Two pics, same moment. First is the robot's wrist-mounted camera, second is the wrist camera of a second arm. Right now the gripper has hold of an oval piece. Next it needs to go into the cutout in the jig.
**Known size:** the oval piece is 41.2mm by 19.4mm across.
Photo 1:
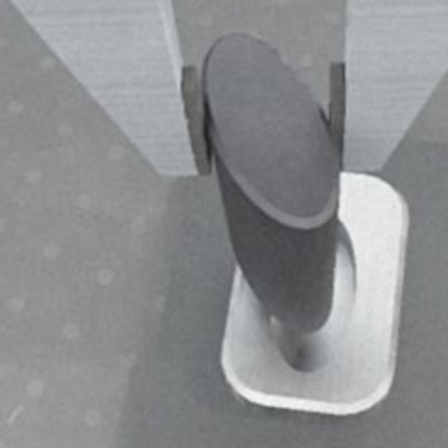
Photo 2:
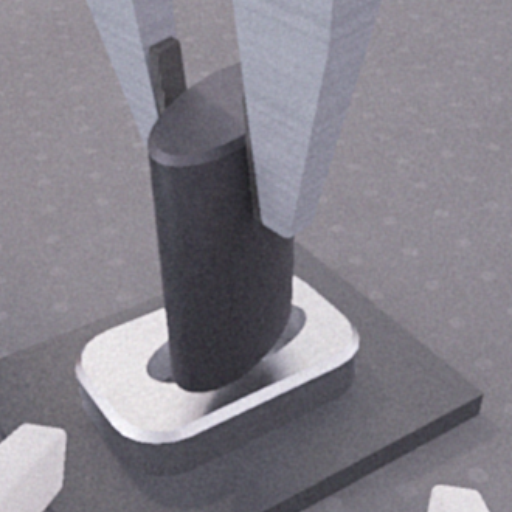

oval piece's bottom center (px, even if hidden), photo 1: (279, 254)
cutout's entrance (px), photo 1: (314, 288)
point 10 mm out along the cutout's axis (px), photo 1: (314, 271)
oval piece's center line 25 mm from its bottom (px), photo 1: (275, 200)
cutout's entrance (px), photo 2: (228, 341)
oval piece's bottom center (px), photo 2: (234, 334)
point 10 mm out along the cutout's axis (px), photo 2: (227, 306)
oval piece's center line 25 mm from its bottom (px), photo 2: (231, 235)
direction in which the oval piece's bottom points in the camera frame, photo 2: [0.01, 0.71, 0.70]
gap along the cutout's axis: 9.3 mm
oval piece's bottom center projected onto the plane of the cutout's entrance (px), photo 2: (235, 367)
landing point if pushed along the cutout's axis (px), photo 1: (281, 271)
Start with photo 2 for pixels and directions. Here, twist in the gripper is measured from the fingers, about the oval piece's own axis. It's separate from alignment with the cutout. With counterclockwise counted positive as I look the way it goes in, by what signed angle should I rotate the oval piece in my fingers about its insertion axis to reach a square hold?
-22°
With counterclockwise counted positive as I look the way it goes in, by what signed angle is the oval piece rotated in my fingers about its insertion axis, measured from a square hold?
22°
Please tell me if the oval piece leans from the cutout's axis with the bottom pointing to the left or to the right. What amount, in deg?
0°
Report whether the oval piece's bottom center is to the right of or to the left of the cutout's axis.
right
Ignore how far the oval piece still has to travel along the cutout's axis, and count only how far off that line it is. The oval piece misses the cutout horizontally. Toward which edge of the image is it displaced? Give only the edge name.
right
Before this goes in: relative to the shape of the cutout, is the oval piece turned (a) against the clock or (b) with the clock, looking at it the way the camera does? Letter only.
a
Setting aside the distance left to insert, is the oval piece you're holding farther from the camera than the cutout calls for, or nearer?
Nearer
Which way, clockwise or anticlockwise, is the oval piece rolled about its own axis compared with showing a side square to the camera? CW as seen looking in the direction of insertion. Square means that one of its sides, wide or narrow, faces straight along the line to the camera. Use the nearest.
clockwise
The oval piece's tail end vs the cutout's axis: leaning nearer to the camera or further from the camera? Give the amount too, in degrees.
0°
